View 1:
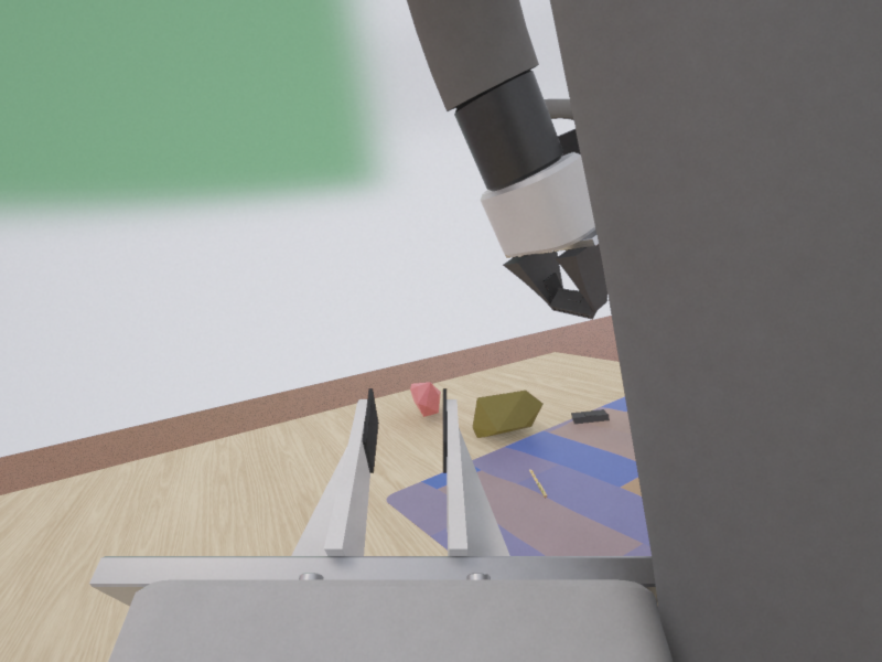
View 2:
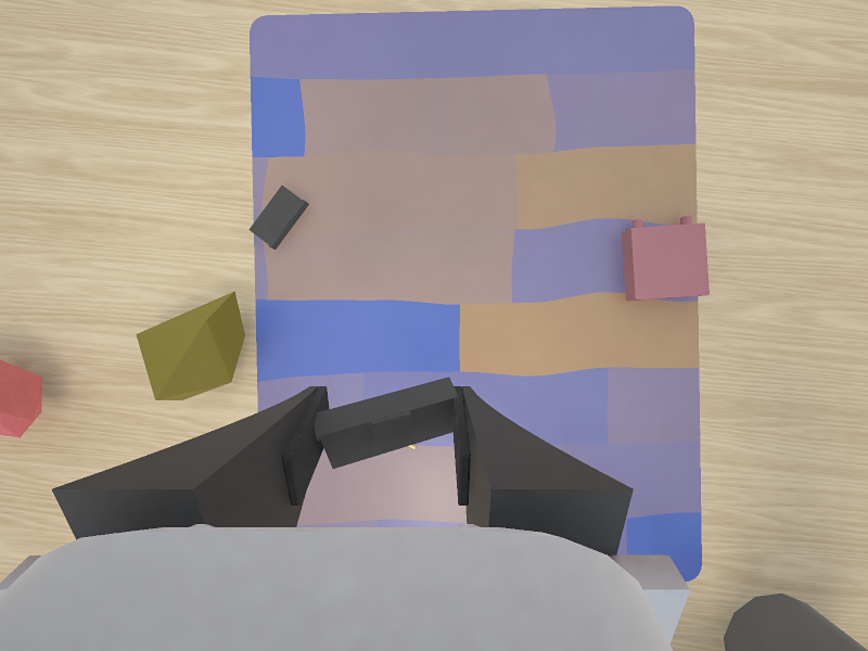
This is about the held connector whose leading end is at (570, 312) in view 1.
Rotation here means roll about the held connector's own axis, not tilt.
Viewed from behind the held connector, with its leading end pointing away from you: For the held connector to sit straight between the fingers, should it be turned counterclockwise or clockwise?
Clockwise
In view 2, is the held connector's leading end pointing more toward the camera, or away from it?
Away
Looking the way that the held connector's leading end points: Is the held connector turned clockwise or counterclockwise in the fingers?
Counterclockwise
